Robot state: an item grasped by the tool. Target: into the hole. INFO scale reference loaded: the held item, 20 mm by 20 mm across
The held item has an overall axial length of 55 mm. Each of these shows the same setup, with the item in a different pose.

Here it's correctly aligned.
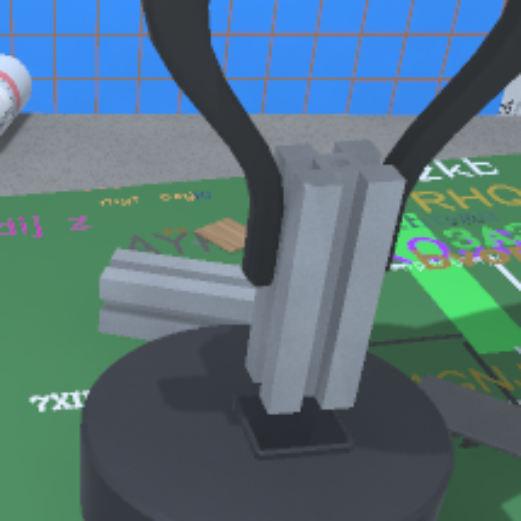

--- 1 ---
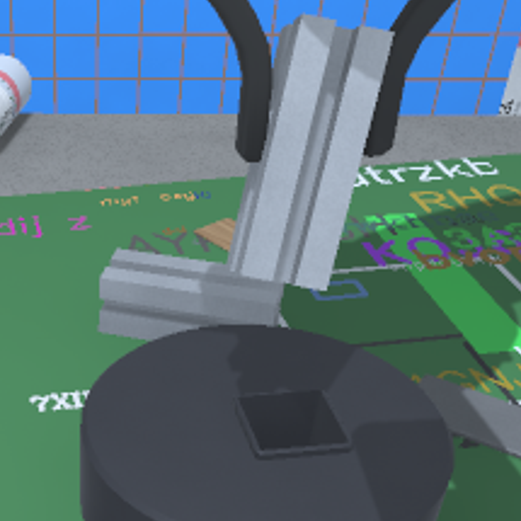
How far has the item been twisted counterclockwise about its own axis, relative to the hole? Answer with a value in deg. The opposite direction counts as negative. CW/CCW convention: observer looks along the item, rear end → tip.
-9
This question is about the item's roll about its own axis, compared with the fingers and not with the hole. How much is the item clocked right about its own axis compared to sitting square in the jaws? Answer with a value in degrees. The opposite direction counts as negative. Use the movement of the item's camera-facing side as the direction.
-2
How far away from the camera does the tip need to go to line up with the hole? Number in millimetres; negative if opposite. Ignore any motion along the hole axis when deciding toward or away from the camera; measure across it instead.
-13.0
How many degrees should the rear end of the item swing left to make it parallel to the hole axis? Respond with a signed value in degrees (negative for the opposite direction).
+5
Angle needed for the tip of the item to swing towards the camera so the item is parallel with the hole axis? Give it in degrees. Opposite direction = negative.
-27
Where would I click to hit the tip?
(273, 279)
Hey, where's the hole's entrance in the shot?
(291, 419)
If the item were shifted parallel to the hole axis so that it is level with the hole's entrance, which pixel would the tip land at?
(258, 383)
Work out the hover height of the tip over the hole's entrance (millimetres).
29.9 mm

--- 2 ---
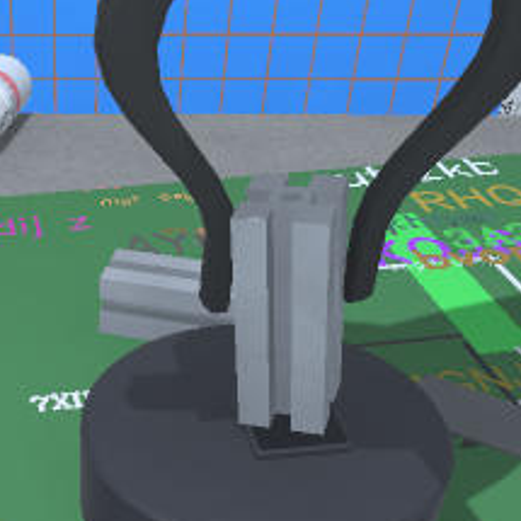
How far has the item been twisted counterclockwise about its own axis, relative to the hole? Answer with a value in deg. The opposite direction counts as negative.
-30
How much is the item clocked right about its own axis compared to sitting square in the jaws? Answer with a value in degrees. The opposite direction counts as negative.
-30
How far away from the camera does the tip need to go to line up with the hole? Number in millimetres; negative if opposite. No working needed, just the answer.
-3.0
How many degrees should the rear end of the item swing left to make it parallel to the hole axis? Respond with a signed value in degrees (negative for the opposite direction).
-8
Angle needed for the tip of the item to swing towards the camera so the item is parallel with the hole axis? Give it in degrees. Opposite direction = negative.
+4
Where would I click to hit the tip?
(290, 403)
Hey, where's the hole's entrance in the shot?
(291, 419)
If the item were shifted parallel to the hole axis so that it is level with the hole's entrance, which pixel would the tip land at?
(288, 411)
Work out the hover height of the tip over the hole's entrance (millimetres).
2.5 mm

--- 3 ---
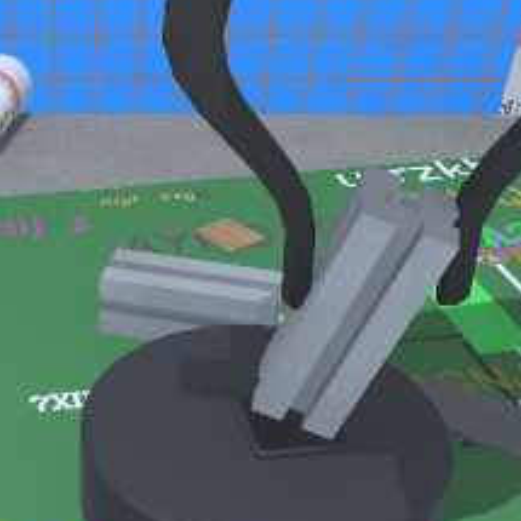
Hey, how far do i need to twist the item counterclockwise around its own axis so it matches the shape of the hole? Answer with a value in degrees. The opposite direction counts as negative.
+22
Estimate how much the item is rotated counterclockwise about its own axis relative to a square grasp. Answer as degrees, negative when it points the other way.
-10
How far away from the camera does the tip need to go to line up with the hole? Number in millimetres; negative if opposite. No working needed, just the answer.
-0.2
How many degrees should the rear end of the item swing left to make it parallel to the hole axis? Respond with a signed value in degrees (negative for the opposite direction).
+16
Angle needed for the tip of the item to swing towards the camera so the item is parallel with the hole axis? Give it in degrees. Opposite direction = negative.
+3
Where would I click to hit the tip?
(295, 397)
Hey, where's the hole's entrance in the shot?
(291, 419)
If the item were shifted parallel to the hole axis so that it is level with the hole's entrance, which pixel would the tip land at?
(291, 418)
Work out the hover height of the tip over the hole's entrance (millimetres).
6.3 mm

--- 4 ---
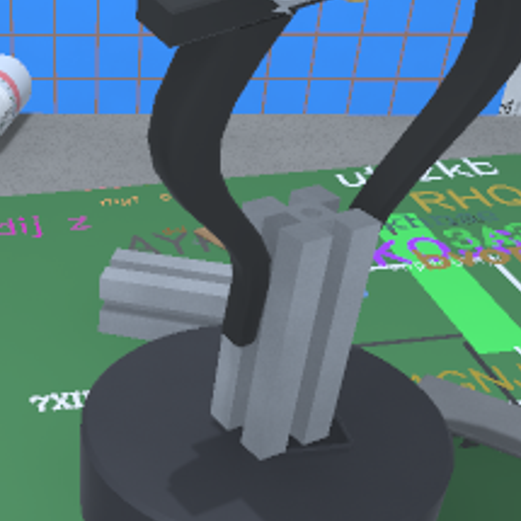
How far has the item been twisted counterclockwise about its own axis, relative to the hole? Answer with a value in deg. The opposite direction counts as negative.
+21
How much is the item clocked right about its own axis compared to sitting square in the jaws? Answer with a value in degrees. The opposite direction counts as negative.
0
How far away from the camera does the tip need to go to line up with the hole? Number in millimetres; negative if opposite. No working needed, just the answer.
+4.5
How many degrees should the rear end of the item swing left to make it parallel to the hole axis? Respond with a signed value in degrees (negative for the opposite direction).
+2
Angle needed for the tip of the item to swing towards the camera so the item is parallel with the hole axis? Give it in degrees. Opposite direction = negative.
-1
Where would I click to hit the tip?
(268, 424)
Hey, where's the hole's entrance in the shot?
(291, 419)
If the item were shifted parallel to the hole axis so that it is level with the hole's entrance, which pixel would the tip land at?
(267, 426)
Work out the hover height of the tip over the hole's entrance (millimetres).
0.5 mm

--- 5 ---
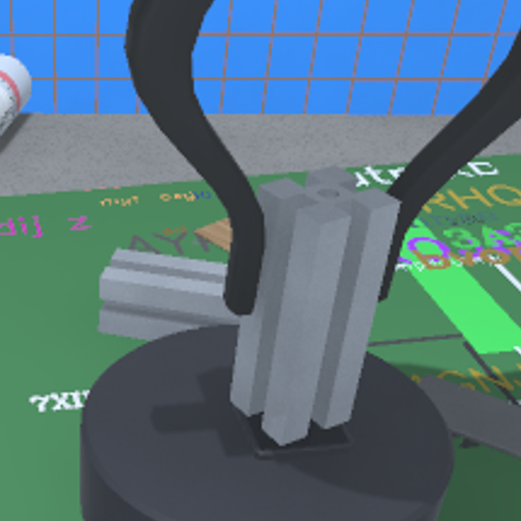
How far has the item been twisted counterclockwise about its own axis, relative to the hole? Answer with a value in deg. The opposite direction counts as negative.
+21
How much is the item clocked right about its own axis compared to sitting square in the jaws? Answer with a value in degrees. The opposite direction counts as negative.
+21
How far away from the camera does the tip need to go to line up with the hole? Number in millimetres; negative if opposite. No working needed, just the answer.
+2.7
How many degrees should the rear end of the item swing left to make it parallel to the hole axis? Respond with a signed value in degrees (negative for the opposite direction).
0
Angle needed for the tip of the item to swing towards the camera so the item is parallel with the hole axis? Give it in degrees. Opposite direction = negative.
0
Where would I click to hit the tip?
(288, 410)
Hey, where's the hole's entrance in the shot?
(291, 419)
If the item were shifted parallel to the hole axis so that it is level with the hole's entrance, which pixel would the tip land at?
(285, 425)
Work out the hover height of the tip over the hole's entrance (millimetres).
4.5 mm

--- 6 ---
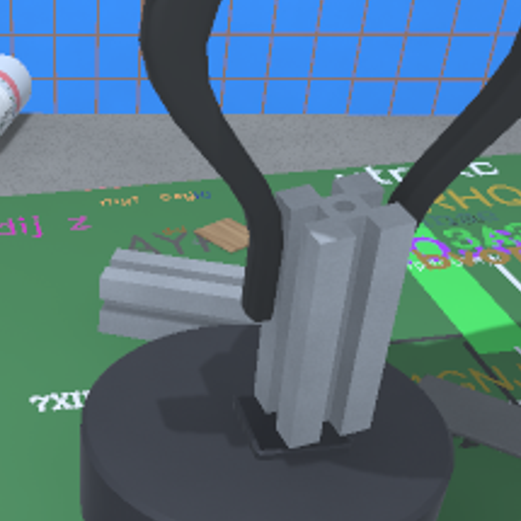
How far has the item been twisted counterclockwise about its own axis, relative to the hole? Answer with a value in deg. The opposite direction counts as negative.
+9
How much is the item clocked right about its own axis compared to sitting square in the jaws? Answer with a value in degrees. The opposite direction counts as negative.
+9
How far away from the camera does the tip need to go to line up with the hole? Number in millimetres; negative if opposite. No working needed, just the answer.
+3.0
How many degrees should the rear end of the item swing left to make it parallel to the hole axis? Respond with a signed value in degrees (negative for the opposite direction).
-1
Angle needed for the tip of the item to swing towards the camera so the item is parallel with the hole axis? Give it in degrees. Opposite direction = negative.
+6
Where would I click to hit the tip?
(310, 410)
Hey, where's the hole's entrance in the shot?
(291, 419)
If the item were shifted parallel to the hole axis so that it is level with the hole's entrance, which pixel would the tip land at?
(306, 429)
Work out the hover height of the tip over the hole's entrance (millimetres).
5.5 mm

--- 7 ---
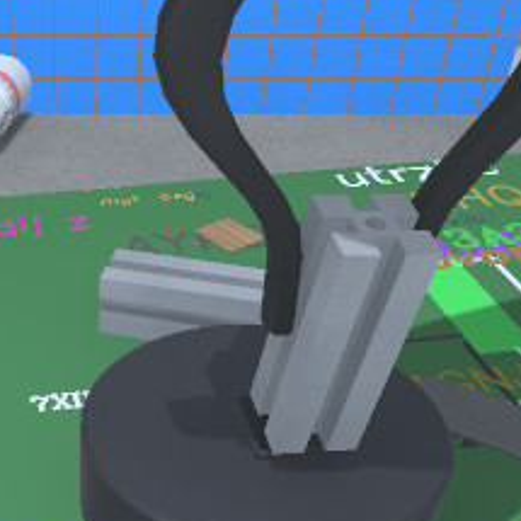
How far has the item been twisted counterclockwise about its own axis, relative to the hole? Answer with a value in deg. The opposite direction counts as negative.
+1
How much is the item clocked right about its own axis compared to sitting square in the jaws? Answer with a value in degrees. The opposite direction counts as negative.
0
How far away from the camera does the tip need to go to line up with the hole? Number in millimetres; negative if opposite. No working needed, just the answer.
+5.4
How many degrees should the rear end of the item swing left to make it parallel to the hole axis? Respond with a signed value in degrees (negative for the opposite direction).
+7
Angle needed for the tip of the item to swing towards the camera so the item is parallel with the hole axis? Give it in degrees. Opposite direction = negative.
+6
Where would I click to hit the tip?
(301, 420)
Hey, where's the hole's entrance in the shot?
(291, 419)
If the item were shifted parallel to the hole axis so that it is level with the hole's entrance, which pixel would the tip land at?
(299, 434)
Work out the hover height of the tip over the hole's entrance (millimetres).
4.0 mm
